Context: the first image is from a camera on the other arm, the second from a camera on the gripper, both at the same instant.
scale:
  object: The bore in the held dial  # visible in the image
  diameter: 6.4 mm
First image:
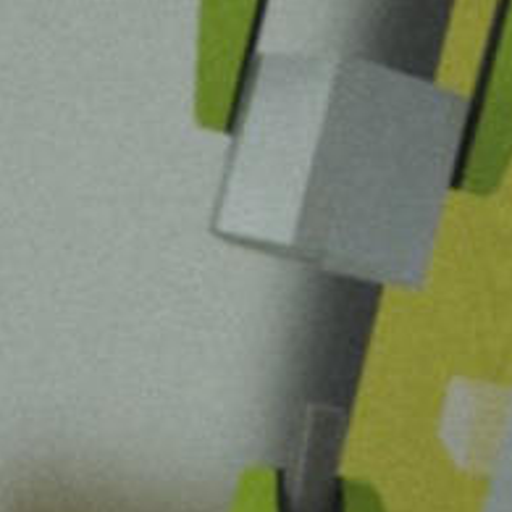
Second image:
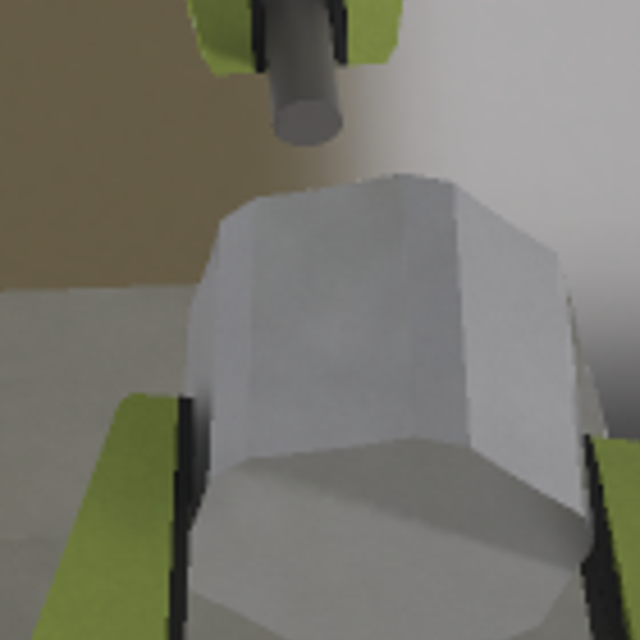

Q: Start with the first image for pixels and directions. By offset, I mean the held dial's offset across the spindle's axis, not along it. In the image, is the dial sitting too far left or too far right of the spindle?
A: Left
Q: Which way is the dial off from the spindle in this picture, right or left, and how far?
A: Left, 3.7 mm
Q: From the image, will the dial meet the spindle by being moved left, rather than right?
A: No
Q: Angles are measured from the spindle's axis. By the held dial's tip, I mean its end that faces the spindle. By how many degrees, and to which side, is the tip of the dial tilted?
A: 5.1° to the left
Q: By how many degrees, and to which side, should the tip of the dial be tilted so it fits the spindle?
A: 5.1° to the right
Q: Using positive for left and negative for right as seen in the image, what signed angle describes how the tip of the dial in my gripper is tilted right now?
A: 5.1°
